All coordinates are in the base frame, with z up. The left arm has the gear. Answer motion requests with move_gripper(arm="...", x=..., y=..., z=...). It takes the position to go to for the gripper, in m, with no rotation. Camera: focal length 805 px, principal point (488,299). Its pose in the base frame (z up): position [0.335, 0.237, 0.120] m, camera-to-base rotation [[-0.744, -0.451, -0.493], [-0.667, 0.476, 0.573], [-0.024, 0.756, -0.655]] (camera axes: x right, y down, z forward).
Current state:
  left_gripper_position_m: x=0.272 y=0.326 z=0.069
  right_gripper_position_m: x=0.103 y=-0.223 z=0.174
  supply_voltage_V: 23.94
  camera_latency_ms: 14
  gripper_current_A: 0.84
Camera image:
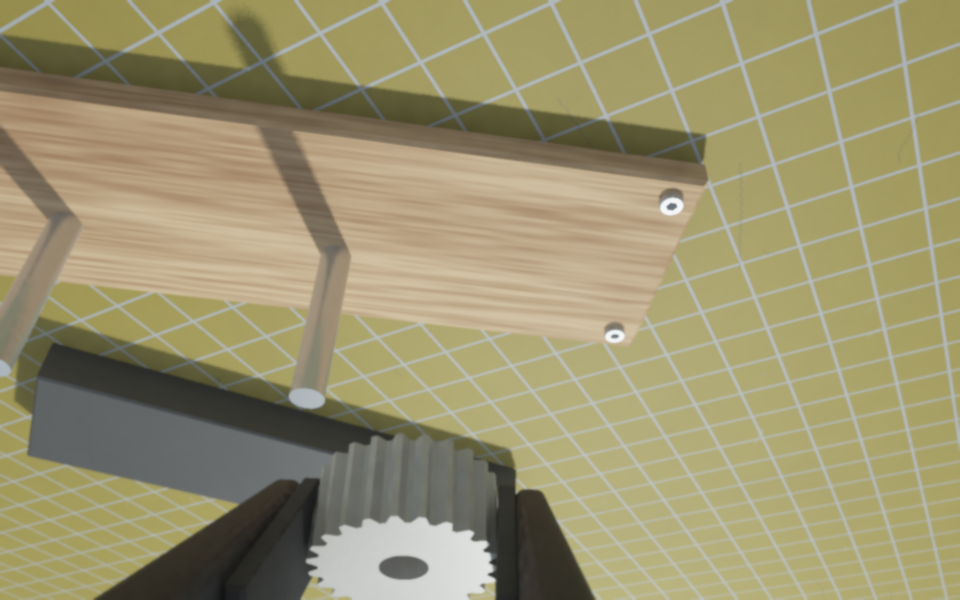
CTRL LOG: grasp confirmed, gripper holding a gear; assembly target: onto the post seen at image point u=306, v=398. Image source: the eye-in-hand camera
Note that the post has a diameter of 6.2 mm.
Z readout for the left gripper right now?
0.069 m
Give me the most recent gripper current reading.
0.84 A
